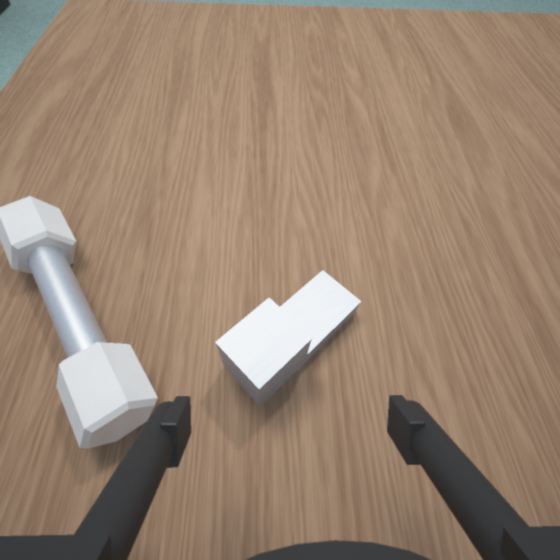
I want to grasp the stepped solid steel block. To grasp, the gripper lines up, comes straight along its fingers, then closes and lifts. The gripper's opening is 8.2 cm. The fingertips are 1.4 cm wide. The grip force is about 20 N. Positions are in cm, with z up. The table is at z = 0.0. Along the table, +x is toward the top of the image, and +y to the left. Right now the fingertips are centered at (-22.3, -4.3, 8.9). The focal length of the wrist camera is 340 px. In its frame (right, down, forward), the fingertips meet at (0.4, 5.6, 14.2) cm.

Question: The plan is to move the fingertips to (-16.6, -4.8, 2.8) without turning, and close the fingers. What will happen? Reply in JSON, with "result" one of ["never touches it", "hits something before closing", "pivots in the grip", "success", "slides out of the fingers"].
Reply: {"result": "hits something before closing"}

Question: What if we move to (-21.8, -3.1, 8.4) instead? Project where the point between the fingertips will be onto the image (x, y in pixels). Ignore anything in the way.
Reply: (260, 402)

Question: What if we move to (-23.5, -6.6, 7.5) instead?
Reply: (341, 448)

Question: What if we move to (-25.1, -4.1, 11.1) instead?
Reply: (287, 490)

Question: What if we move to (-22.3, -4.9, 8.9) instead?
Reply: (303, 414)
